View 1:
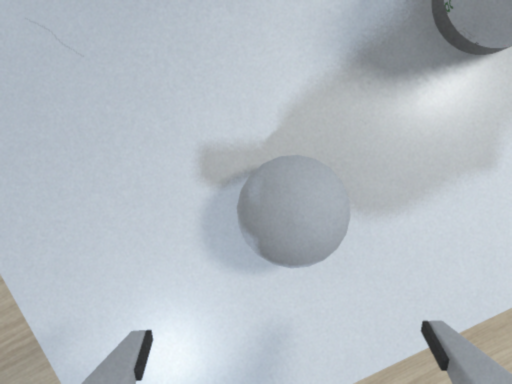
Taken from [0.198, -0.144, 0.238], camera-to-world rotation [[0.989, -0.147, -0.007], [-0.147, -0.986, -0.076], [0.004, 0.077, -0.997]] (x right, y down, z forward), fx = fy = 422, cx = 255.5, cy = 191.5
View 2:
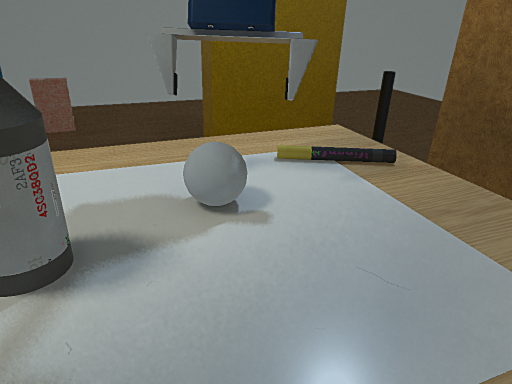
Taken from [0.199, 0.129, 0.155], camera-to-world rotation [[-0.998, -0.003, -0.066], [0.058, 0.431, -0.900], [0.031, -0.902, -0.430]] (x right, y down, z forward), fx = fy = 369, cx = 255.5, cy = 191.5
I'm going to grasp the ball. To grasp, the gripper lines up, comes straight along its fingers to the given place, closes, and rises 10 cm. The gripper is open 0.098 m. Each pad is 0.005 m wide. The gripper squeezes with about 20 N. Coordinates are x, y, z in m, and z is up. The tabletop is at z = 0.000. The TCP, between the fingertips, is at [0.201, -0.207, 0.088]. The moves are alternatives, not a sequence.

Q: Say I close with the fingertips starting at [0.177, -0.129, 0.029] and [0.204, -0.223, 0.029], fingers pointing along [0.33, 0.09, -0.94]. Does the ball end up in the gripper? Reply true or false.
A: false

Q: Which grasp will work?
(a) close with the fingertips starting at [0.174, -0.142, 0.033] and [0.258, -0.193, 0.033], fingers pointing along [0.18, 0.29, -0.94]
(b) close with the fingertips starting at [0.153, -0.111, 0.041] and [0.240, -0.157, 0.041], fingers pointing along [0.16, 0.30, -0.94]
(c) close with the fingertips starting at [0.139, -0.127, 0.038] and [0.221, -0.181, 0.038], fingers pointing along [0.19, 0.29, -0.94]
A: (a)

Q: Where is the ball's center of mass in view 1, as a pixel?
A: [293, 211]

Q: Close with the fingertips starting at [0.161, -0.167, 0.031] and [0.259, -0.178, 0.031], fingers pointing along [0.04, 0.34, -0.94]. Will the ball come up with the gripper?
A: Yes

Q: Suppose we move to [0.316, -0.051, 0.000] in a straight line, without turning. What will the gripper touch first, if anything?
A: The bottle

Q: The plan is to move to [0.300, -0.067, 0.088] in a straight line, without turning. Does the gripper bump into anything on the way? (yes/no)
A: yes
